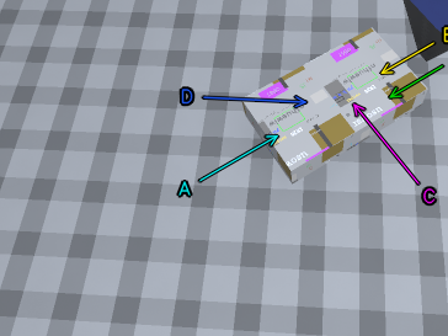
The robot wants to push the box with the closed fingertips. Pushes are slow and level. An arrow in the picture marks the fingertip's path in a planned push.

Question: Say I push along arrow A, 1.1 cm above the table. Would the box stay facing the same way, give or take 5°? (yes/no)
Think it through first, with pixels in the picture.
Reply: The push goes from (199, 180) to (277, 136).
In the picture, it goes mostly right.
The center of mass is at (333, 102).
The push's line passes through the center of mass.
Pushing right, through the center of mass, slides it with almost no turn.
Answer: yes
